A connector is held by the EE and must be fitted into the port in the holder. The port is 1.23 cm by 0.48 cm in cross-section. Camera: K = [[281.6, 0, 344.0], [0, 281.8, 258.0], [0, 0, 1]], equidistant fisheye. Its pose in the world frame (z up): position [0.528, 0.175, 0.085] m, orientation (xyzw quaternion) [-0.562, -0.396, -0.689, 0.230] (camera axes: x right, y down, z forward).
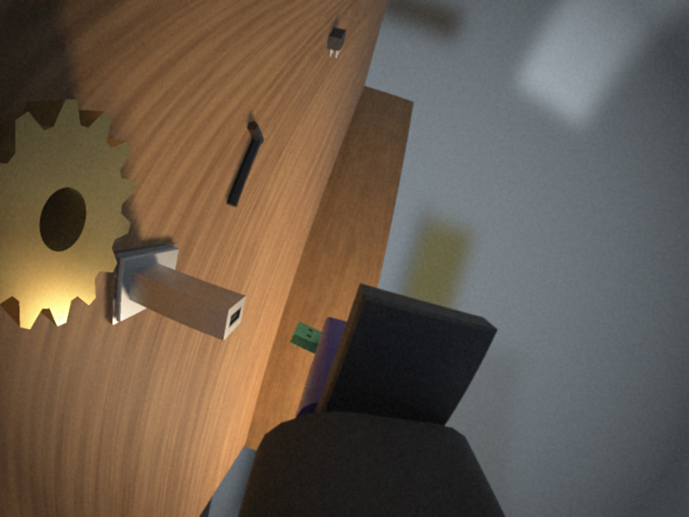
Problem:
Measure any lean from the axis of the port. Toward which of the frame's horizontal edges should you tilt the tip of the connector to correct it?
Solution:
Toward the bottom edge

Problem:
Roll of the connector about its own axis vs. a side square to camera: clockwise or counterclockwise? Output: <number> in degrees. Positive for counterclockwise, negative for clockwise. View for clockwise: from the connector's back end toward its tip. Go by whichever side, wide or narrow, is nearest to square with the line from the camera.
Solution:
27

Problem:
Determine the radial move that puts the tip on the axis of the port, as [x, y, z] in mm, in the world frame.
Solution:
[3.6, 0.1, 0.0]

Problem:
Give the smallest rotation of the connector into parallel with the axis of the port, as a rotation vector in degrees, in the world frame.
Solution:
[-5, -9, 0]

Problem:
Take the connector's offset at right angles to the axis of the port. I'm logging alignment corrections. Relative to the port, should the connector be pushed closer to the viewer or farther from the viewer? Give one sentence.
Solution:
It should be pushed farther from the viewer.

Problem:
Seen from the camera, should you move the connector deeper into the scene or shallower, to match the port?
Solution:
Deeper

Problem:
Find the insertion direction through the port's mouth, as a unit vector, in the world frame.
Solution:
[0.00, 0.00, -1.00]

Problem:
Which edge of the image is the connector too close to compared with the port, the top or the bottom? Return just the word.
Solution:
top

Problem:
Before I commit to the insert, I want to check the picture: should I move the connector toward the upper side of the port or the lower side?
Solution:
Move it toward the lower side in the picture.

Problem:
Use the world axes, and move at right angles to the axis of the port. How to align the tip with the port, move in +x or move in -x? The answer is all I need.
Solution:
+x

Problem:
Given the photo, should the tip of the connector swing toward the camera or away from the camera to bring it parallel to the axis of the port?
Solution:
Away

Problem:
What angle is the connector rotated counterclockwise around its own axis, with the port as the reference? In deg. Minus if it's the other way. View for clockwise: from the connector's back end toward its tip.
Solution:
4

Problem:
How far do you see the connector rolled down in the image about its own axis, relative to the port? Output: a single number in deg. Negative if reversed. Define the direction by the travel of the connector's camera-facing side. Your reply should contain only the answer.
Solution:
4
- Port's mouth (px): (235, 316)
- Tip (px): (294, 331)
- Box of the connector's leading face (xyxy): [289, 320, 299, 342]
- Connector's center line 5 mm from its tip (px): (305, 336)
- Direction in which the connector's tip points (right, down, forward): [-0.89, -0.45, -0.08]
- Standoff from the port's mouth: 25.3 mm
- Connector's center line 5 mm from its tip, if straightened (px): (306, 334)
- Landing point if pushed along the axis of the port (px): (235, 311)
